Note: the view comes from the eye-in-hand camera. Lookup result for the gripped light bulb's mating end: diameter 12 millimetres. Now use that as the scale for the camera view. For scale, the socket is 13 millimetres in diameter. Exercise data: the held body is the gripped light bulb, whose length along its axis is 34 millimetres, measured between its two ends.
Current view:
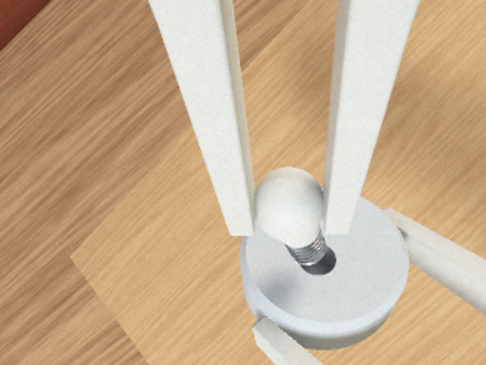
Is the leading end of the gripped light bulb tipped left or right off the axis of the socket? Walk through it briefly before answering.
Leading end at (308, 249)
30 mm back along its center line: (283, 192)
If it were straight, that would be at (316, 184)
The difference has a component of 30.9 px left
At about 3.91 px/mm, that's 30.9 / 3.91 = 7.9 mm
Its back end leans asin(7.9 / 30) = 15° that way, so its leading end points right
Final answer: Right
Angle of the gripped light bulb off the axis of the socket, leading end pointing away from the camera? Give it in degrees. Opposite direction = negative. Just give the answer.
+6
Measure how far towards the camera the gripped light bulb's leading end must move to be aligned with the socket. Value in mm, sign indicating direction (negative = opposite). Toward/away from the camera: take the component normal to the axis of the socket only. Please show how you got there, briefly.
Leading end at (308, 249), socket at (317, 259)
Gap along the axis ≈ 12.0 mm
Pushed straight in, it lands at (306, 269)
Its miss has a component of 11.5 px closer to the camera
Scale that way ≈ 2.51 px/mm
Offset = 11.5 / 2.51 = 4.6 mm
Final answer: -4.6
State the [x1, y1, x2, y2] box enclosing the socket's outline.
[298, 243, 336, 275]
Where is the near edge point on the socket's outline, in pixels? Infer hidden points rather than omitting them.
(315, 275)
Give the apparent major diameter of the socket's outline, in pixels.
38
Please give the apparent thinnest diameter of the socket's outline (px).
32
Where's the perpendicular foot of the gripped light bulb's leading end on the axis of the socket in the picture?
(320, 239)
